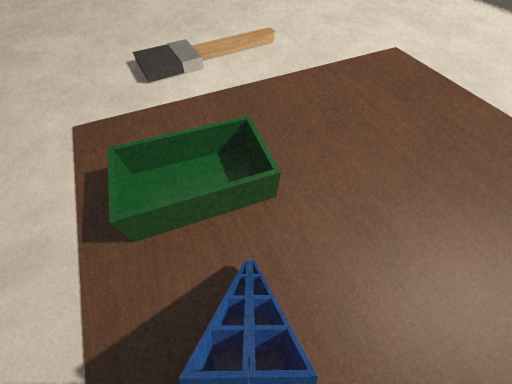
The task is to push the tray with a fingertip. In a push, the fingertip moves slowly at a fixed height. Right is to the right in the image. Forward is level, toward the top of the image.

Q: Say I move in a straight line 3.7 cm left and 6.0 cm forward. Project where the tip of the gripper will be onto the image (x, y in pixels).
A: [203, 188]

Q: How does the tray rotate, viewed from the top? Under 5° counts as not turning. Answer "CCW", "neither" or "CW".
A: neither

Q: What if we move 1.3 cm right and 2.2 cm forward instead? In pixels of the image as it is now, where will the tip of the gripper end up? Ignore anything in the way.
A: [269, 234]

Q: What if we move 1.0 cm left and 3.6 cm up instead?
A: [229, 248]
